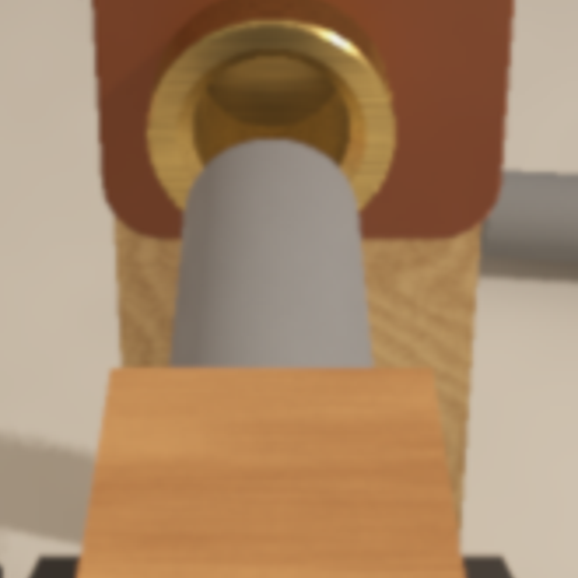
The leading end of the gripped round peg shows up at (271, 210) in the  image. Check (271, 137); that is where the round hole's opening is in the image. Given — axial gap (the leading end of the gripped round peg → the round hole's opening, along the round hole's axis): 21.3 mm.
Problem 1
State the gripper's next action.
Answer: It's lined up and straight, so guide it straight in.
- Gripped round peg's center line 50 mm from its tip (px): (271, 453)
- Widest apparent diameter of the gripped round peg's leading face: 138 px
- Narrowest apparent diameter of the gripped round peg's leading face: 122 px
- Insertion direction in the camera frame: [0.00, -0.46, 0.89]
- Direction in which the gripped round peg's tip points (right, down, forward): [0.00, -0.46, 0.89]
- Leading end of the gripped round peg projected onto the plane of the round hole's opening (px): (271, 136)
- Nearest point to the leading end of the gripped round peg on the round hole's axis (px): (271, 211)
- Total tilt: 0.0°
